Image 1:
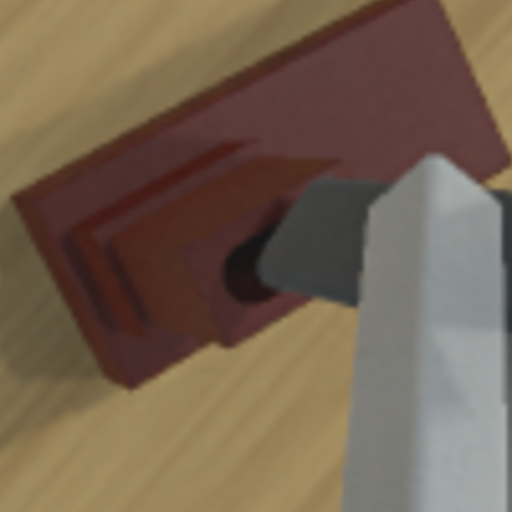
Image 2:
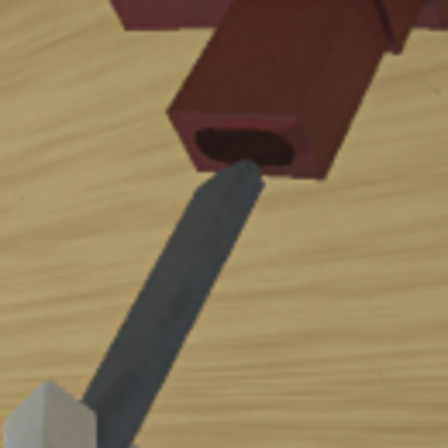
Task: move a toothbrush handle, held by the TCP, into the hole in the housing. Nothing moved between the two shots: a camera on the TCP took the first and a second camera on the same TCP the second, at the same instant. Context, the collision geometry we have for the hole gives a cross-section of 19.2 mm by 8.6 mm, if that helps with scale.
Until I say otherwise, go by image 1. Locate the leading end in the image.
(290, 231)
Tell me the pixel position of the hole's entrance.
(286, 253)
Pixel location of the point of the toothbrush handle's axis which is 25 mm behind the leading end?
(364, 242)
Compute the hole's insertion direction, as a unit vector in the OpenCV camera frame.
[-0.47, -0.06, 0.88]
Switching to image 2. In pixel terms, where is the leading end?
(238, 171)
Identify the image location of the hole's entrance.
(243, 147)
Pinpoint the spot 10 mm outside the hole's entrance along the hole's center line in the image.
(221, 189)
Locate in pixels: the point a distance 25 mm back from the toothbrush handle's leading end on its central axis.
(178, 283)
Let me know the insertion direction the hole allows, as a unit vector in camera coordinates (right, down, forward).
[0.44, -0.83, 0.34]
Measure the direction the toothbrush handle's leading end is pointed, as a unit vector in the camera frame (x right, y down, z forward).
[0.44, -0.83, 0.35]
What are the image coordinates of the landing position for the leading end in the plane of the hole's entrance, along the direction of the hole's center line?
(244, 159)
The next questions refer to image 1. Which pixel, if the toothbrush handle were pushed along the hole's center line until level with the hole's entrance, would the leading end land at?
(282, 230)
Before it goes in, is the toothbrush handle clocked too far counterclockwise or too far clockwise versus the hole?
counterclockwise
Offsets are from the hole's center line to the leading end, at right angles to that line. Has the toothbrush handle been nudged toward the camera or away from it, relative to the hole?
Toward it
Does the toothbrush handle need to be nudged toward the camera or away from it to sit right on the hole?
Away from it
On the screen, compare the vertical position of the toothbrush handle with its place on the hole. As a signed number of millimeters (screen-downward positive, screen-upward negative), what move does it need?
+3.0 mm
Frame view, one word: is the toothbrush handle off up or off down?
up
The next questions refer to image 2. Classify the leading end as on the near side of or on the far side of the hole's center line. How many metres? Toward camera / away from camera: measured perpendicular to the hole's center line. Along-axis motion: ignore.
0.0029 m to the far side
